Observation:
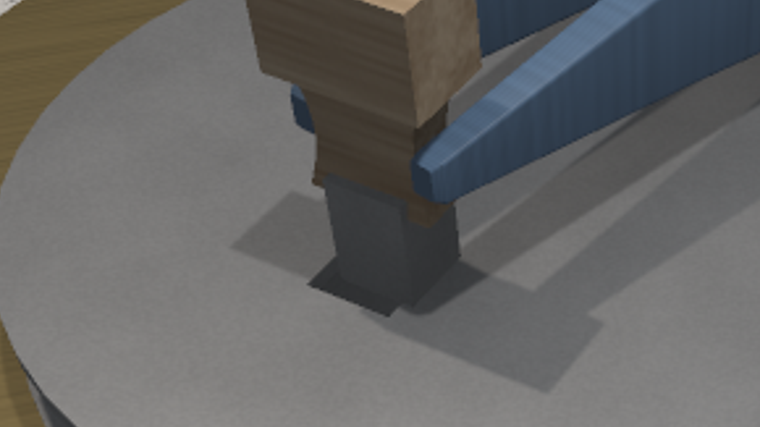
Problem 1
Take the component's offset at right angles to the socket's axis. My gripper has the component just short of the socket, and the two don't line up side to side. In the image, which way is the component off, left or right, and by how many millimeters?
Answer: Right, 3.8 mm
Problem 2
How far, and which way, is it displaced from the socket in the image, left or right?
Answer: 3.8 mm right
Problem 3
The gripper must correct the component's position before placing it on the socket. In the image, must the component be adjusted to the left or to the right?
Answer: To the left
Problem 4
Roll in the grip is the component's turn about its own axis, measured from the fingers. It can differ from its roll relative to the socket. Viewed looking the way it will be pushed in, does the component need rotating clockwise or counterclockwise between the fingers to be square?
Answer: clockwise
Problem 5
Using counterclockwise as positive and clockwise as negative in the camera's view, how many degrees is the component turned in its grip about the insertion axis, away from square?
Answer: +11°
